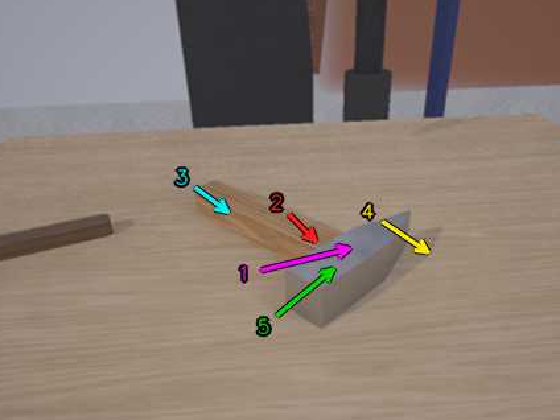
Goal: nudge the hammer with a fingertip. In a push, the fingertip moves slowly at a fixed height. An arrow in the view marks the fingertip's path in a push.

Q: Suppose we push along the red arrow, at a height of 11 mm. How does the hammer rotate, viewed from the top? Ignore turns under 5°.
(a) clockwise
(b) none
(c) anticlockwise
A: c
